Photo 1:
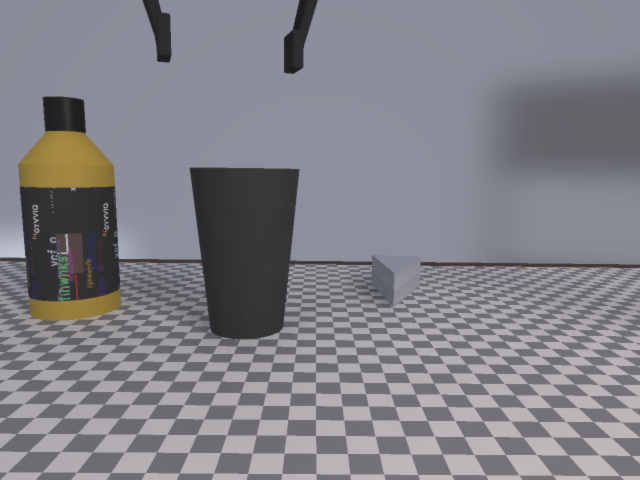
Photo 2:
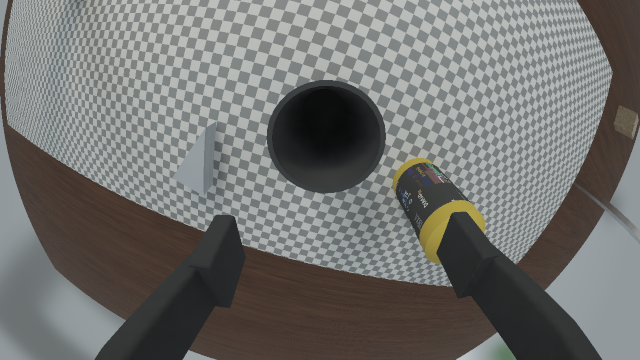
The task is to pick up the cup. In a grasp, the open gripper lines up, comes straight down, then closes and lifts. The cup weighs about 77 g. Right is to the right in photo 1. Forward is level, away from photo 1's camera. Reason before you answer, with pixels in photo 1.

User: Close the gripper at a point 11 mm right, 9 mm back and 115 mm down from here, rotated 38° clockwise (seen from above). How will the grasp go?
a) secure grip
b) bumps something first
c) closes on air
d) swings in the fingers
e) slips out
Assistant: Open fingertips: [197, 227] and [301, 232]
Their height above the table: 71 mm
Way in: clear.
The fingers overlap it by 44 mm from their tips.
Width at the pads: 71 mm
Once gripped, the pads press on it about 5° from head-on.
Weight: about 77 g
Center of mass: [246, 251], 4 mm horizontally from the middle of where it's gripped
The pads can hold that.
Answer: a
